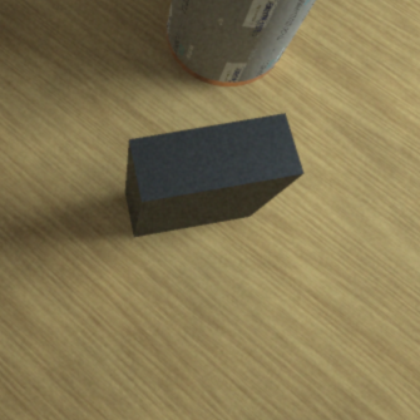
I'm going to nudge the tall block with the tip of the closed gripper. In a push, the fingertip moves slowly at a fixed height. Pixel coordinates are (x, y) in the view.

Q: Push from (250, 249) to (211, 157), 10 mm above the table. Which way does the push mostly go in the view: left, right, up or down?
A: up

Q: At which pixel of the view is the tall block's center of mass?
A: (198, 184)

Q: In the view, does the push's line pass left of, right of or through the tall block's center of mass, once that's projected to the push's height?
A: Right of it

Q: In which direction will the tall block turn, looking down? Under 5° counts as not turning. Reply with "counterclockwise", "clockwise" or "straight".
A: counterclockwise
